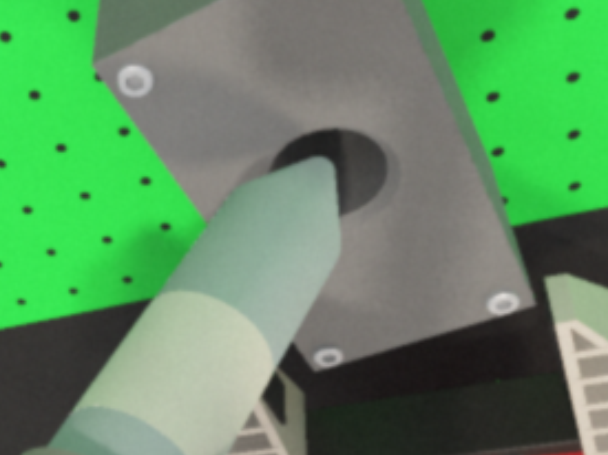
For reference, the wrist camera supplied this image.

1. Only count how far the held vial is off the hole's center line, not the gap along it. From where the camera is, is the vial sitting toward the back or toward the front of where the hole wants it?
front
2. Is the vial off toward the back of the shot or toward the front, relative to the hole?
Toward the front
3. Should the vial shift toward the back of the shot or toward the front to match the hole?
Toward the back
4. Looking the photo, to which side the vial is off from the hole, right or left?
Left
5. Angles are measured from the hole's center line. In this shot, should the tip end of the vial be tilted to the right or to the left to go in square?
It should be tilted to the left.
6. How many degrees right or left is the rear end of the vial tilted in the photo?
25° left.
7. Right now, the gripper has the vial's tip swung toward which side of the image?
Right
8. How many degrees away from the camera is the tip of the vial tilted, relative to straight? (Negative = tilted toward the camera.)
8°
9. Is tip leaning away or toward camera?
away
